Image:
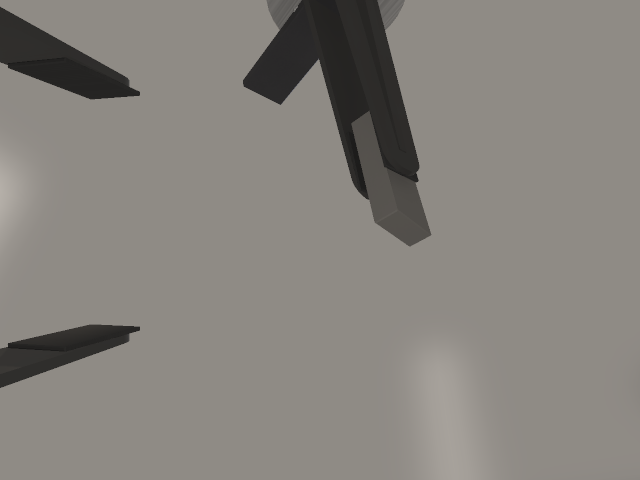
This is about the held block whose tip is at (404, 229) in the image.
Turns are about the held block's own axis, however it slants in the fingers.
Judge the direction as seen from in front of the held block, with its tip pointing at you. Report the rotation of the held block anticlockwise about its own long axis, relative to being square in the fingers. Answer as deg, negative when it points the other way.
-13
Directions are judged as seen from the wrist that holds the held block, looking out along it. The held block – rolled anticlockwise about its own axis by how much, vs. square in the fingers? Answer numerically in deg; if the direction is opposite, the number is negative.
13
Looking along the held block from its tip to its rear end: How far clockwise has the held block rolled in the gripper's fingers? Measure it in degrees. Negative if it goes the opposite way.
13
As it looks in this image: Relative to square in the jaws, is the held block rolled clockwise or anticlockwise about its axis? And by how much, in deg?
Clockwise, 13°
